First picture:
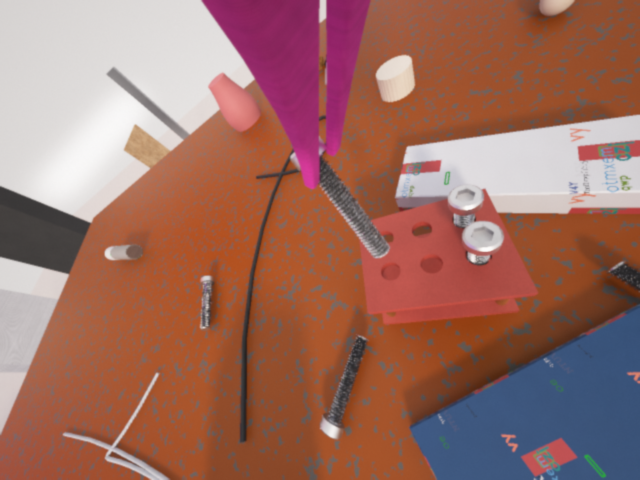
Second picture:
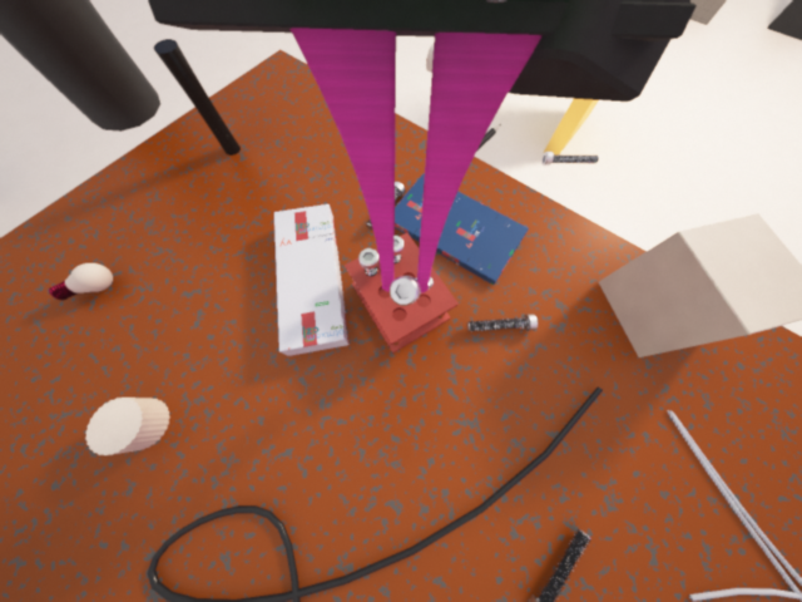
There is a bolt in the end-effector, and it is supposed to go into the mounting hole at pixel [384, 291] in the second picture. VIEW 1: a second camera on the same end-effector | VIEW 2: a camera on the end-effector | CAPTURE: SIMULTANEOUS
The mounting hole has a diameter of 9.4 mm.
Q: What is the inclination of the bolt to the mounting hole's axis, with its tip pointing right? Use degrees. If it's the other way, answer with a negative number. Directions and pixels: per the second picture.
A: 15
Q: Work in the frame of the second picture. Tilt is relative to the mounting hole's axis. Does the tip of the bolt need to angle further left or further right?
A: Further left
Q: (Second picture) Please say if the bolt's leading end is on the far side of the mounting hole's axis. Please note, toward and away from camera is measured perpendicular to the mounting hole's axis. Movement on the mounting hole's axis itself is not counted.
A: no
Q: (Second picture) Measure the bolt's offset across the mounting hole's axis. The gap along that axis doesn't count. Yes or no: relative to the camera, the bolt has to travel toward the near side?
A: No
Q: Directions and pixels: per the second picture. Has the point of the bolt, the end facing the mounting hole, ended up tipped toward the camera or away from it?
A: Away from it
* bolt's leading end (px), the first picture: (381, 251)
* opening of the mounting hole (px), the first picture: (421, 229)
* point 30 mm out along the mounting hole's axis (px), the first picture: (413, 193)
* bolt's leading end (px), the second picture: (426, 282)
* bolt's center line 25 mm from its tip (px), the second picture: (416, 286)
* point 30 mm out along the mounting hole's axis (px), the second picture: (382, 271)
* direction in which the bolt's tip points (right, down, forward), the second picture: [0.28, -0.14, 0.95]
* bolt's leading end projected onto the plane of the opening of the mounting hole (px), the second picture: (423, 297)
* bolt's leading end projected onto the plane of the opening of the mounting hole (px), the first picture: (394, 272)
